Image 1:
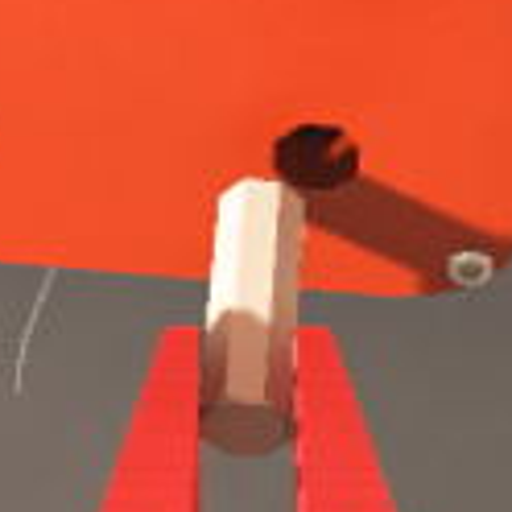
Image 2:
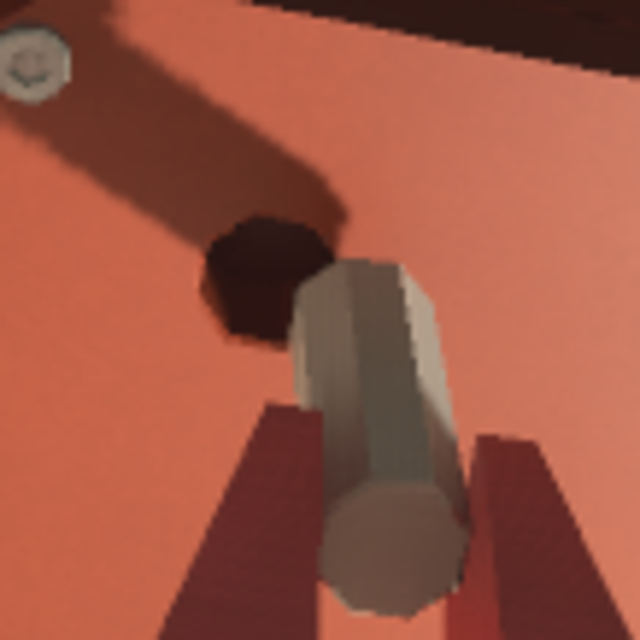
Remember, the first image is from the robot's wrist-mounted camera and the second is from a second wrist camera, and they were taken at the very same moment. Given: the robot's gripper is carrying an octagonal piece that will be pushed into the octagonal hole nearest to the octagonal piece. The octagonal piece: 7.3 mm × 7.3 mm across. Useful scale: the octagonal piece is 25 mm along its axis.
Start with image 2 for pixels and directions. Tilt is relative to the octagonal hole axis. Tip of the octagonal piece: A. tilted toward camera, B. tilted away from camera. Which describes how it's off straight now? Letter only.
B
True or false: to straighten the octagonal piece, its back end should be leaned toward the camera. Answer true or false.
false
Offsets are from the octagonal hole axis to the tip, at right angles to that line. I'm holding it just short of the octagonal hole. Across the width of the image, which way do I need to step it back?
To the left.
